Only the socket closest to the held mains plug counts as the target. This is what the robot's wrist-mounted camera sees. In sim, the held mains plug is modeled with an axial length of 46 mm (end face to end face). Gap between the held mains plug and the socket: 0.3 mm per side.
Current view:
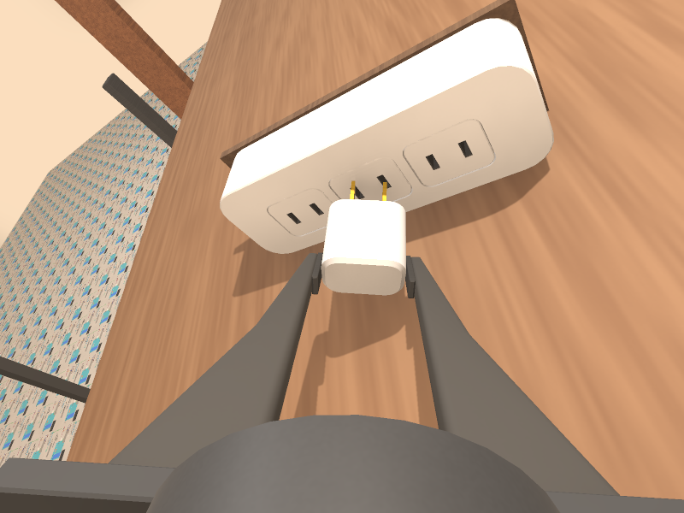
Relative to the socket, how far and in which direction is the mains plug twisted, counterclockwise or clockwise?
It's twisted 32° clockwise.

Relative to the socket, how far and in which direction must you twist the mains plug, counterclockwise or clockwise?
Twist it 32° counterclockwise.

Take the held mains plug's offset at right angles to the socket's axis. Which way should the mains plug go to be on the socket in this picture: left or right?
right

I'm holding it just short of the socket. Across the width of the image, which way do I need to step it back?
To the right.
